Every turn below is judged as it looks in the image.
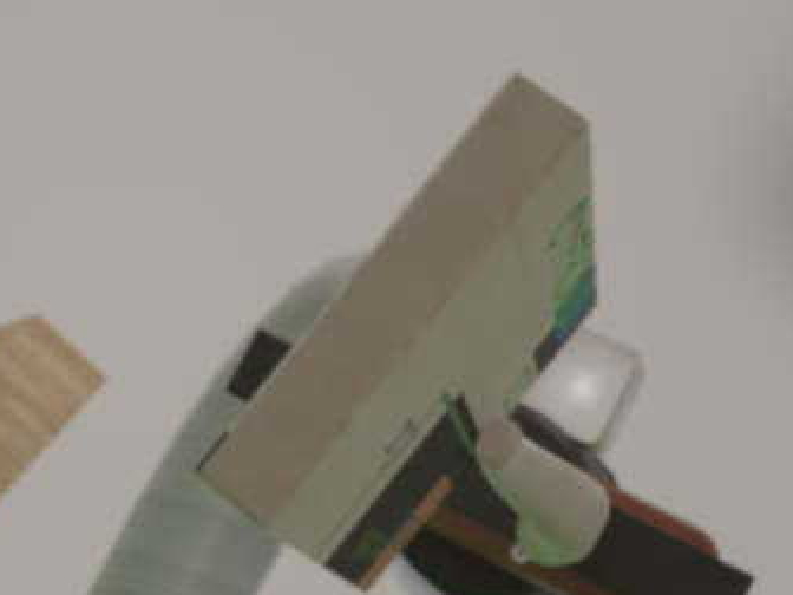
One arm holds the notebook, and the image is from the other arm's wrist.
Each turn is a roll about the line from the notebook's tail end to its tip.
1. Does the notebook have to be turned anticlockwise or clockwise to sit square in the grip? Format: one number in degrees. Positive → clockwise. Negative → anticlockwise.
-10.5

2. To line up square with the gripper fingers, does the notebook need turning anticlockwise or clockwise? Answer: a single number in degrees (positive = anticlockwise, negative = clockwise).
10.5
